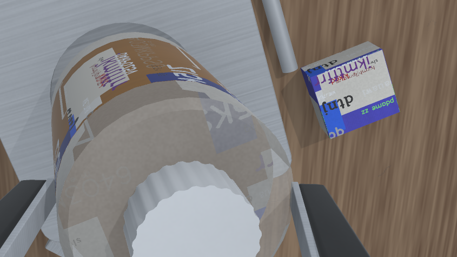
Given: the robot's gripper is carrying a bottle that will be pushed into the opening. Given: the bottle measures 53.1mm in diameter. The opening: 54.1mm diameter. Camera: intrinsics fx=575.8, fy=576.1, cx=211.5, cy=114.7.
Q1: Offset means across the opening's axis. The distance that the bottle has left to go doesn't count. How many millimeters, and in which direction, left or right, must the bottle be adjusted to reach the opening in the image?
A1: 2.2 mm, left

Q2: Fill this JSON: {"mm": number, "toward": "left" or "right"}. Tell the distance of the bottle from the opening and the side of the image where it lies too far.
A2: {"mm": 2.2, "toward": "right"}

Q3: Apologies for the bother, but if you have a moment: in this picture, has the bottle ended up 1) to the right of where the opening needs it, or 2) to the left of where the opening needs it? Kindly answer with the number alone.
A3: 1

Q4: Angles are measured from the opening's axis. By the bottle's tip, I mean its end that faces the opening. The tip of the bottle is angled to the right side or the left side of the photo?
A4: It is angled to the left side.

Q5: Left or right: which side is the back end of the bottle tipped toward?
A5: Right

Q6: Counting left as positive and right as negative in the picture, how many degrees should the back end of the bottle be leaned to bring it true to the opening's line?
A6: 10°
